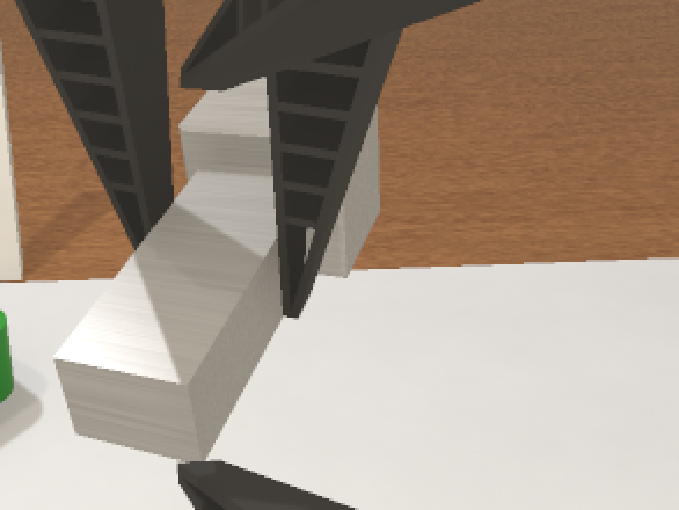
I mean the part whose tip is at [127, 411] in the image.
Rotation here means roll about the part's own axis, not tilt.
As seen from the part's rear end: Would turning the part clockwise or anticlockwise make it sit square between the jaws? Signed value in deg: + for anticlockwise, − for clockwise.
5
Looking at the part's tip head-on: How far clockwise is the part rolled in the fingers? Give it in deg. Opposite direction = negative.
-5
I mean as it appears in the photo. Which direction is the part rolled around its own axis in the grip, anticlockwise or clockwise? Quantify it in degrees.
5 degrees anticlockwise
